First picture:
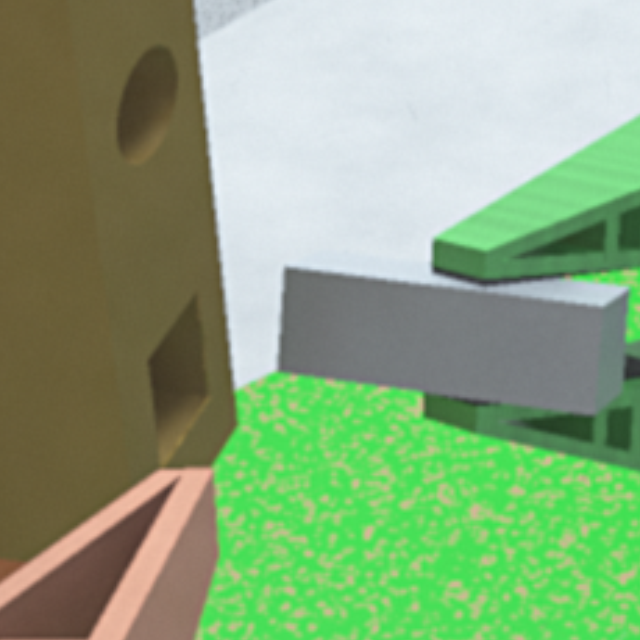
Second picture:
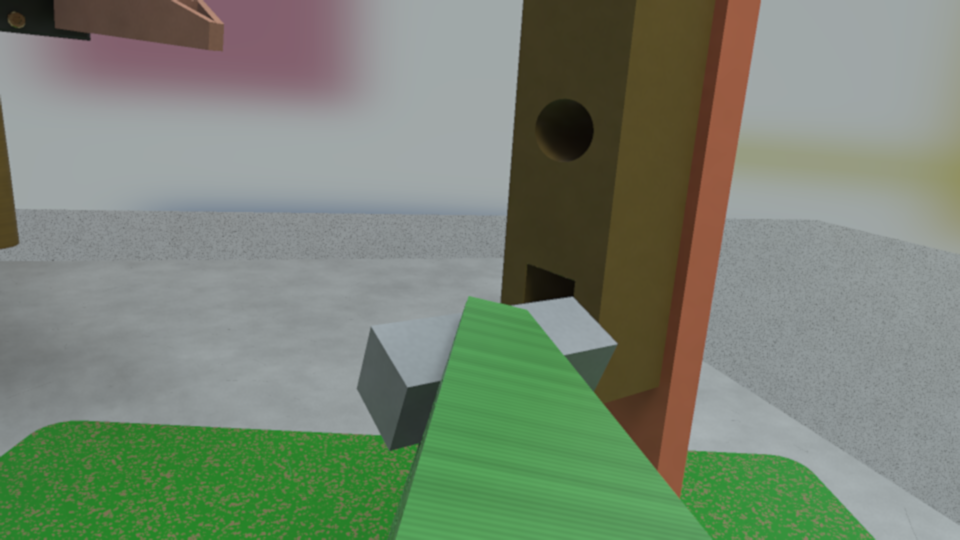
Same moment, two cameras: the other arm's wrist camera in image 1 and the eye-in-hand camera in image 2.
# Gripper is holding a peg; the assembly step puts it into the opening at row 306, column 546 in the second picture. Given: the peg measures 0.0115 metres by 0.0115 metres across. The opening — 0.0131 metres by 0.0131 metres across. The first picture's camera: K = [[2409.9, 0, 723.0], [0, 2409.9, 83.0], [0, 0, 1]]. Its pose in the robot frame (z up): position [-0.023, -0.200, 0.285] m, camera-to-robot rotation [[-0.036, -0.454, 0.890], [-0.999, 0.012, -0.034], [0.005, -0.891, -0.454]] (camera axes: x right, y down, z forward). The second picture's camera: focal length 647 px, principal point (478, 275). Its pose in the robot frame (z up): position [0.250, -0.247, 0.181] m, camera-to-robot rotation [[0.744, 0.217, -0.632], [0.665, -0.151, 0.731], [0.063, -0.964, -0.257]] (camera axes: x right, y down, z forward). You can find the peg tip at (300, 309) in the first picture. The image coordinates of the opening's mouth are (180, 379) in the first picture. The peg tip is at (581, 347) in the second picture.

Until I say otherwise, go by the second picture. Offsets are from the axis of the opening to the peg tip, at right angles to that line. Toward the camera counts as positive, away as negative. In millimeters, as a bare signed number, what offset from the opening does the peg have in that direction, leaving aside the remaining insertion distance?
14.5
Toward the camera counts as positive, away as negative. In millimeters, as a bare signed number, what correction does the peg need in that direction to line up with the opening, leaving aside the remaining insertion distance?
-14.5
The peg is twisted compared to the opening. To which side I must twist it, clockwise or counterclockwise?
Counterclockwise
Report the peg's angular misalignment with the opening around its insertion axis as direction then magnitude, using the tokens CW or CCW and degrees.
CW 22
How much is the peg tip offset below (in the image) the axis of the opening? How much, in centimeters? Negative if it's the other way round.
0.80
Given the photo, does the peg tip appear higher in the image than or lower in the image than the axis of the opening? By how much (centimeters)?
lower, 0.80 cm
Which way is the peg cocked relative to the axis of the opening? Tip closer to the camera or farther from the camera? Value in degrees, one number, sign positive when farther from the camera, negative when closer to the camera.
-2
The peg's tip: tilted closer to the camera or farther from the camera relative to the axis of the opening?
closer
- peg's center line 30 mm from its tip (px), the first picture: (567, 344)
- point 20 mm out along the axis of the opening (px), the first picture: (367, 400)
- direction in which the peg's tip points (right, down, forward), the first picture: [-0.98, -0.10, 0.19]
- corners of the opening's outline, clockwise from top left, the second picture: (526, 263), (574, 281), (567, 351), (521, 328)
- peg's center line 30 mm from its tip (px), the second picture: (414, 381)
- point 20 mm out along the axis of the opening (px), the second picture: (456, 321)
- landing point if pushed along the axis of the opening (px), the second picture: (611, 340)
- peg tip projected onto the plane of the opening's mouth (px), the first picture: (239, 303)
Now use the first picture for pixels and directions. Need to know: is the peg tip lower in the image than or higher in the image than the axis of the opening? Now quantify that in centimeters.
higher, 0.86 cm
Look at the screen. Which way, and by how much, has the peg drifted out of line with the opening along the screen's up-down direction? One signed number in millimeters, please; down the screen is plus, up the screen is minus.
-8.6 mm
